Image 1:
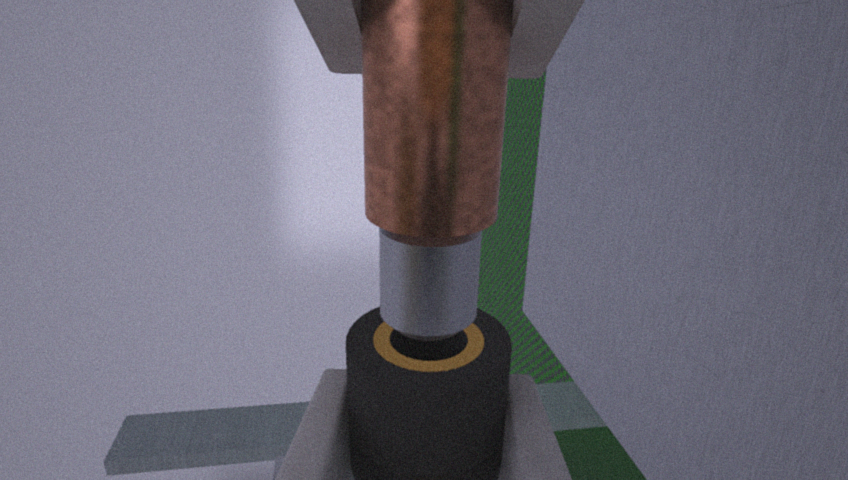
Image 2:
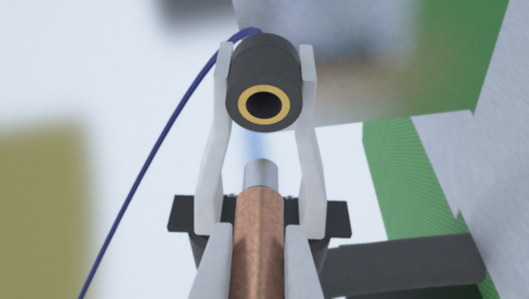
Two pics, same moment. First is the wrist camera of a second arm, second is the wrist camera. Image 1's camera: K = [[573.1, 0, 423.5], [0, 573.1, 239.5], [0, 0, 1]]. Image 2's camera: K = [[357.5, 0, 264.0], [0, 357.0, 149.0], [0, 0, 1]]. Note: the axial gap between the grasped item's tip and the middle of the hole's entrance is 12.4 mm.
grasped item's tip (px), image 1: (427, 322)
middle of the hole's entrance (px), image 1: (428, 338)
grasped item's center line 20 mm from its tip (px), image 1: (432, 158)
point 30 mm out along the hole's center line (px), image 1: (433, 144)
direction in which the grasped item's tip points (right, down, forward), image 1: [-0.02, 0.92, 0.39]
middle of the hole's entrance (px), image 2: (263, 105)
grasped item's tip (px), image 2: (261, 165)
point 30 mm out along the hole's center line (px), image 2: (260, 179)
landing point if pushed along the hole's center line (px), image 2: (262, 138)
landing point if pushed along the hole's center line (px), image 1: (425, 406)
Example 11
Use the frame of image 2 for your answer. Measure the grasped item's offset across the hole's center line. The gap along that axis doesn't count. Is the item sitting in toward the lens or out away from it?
out
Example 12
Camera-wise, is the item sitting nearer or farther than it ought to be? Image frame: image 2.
farther
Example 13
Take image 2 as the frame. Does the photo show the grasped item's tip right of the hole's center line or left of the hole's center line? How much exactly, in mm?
0.1 mm left
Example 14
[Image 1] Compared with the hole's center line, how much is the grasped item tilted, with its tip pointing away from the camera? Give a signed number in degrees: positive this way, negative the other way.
0
